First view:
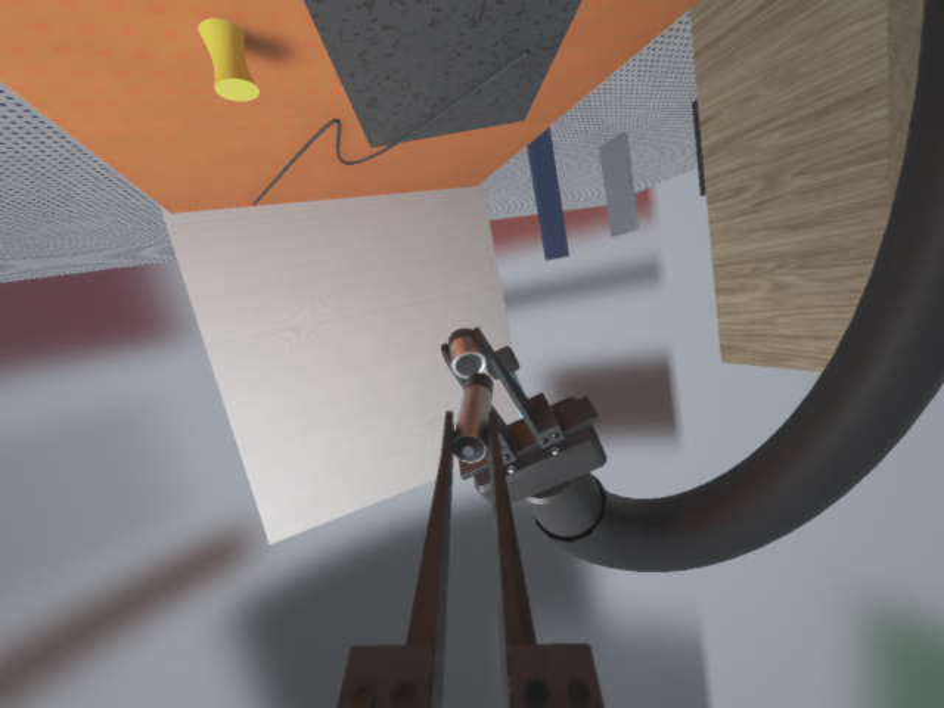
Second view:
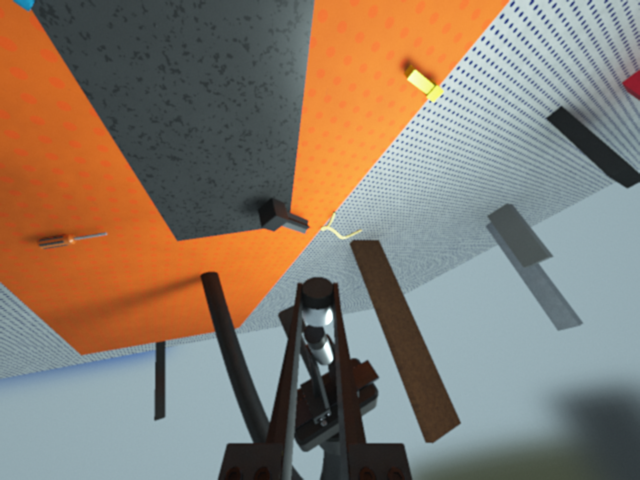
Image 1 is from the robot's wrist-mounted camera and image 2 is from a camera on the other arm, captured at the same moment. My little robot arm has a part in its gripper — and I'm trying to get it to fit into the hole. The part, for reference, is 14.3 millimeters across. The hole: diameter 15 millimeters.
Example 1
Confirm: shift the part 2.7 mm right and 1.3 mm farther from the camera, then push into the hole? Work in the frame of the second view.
Not yet. Tilt the part's tail end 9.1 degrees left and 16.4 degrees closer to the camera, pivoting on its tip. Then make that move, and slide it straight in.
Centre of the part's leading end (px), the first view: [479, 383]
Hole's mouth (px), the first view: [469, 365]
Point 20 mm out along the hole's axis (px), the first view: [475, 390]
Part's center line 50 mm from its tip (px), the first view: [468, 449]
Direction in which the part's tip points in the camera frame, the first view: [0.11, -0.45, 0.89]
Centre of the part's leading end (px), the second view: [313, 332]
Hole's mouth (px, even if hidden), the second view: [317, 315]
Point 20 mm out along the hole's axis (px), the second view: [317, 335]
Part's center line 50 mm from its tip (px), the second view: [324, 356]
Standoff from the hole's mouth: 15.4 mm
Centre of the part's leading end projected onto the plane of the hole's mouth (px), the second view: [313, 316]
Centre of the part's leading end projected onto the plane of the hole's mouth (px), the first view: [475, 365]

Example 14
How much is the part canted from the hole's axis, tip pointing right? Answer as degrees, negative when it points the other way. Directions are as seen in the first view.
12.8

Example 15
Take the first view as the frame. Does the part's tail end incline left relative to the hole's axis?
Yes
